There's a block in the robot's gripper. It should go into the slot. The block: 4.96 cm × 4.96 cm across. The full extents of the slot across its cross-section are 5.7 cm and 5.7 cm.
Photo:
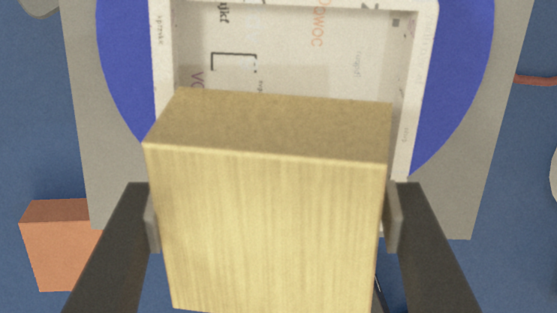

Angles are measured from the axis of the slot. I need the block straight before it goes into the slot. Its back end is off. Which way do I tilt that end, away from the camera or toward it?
Toward the camera.
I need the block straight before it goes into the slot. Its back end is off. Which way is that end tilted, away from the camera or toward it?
Away from the camera.
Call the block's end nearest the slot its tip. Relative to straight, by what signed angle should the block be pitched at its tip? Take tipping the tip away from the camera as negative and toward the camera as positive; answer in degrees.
-6°
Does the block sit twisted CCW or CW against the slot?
It sits twisted 3° CCW.
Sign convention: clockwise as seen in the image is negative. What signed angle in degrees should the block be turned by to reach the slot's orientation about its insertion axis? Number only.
-3
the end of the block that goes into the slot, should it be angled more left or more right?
left
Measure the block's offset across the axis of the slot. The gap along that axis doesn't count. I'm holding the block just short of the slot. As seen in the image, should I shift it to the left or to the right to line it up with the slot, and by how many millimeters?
To the right, 1.9 mm
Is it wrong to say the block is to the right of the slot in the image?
Yes
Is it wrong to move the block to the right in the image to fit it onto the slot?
No
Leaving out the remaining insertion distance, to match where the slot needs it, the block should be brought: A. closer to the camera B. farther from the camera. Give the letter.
A
